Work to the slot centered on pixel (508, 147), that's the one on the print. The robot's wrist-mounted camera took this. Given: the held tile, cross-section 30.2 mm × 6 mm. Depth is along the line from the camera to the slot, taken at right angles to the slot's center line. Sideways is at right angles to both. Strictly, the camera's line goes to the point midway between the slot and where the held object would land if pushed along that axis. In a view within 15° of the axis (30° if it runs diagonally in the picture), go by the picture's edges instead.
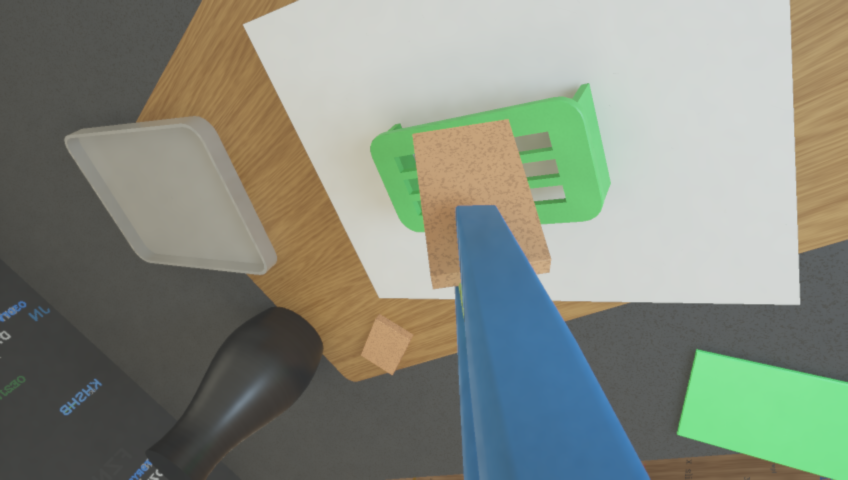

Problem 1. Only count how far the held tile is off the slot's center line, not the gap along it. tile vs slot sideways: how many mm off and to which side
16 mm, left

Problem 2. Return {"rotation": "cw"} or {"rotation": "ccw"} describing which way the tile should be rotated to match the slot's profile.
{"rotation": "ccw"}

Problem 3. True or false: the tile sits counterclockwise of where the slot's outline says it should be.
False.

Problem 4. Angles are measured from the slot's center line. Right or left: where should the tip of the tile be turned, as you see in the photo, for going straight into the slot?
right

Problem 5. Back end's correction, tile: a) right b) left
b

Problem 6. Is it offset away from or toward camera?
Toward

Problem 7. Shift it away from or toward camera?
Away

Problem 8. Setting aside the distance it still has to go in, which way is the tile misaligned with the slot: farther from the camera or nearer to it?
Nearer
